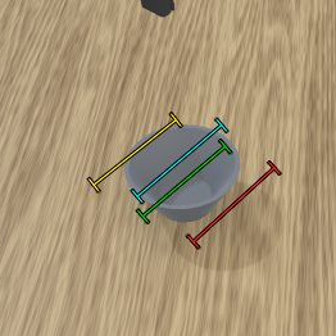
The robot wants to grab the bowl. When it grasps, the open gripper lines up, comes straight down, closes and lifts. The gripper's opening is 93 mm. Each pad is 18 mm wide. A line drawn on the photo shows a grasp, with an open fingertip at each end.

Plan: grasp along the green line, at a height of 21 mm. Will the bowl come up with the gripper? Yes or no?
Yes
